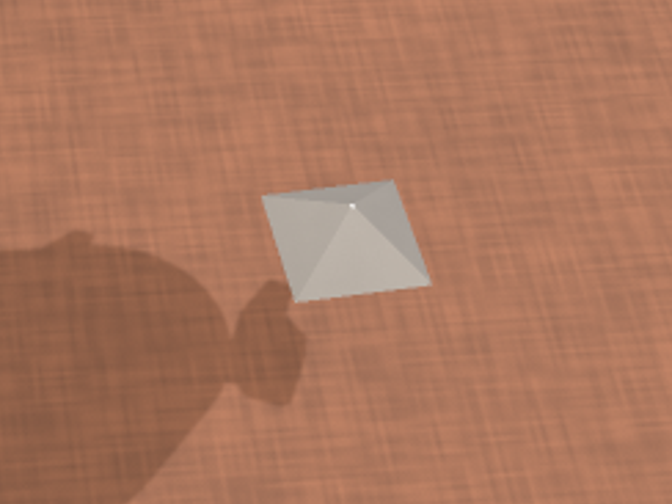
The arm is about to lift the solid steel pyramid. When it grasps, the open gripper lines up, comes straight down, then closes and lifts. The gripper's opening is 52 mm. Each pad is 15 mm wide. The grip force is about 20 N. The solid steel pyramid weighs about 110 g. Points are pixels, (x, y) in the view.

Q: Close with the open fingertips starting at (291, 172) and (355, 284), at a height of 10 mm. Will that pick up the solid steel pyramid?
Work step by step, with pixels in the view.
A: Way in: clear.
The fingers overlap it by 7 mm from their tips.
They meet a corner or a slope.
That's too steep for friction to hold.
Answer: No
